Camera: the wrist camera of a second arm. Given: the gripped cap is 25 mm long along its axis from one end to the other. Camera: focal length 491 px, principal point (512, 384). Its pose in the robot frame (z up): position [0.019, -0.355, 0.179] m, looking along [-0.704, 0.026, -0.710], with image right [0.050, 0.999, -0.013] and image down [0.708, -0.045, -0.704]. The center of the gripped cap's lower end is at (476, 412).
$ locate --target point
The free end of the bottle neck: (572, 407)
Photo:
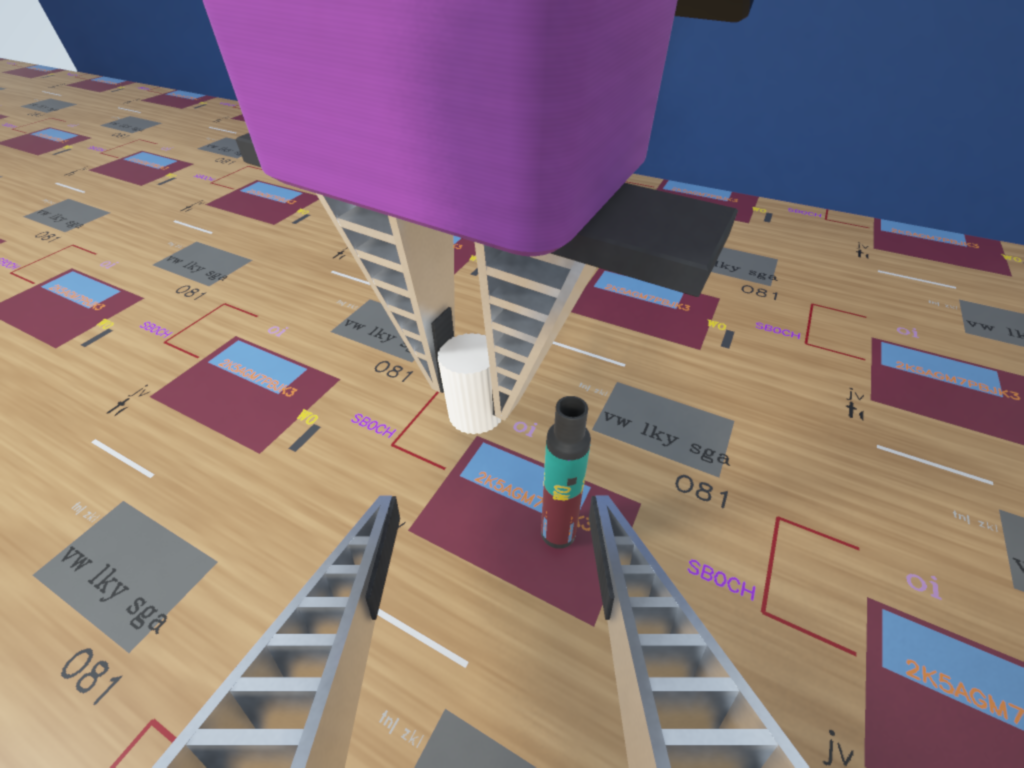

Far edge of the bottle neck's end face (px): (571, 395)
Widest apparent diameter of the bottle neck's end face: 33 px
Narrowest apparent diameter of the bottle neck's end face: 24 px
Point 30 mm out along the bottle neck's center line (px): (580, 334)
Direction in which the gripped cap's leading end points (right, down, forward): [0.04, 0.71, 0.70]
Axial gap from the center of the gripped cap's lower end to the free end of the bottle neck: 0.4 mm
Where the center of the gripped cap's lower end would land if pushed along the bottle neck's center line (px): (476, 413)
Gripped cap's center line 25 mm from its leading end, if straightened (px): (470, 353)
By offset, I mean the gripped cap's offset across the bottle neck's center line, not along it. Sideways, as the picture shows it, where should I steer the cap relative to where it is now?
Further right
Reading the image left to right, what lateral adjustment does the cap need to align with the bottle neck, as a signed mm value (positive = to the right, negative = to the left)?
+30.4 mm
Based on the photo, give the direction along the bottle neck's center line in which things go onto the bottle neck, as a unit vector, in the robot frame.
[0.00, 0.00, -1.00]
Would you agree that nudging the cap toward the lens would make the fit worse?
Yes
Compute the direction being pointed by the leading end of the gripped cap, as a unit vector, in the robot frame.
[0.01, 0.02, -1.00]
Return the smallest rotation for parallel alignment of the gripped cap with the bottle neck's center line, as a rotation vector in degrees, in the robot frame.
[-1, 1, 0]
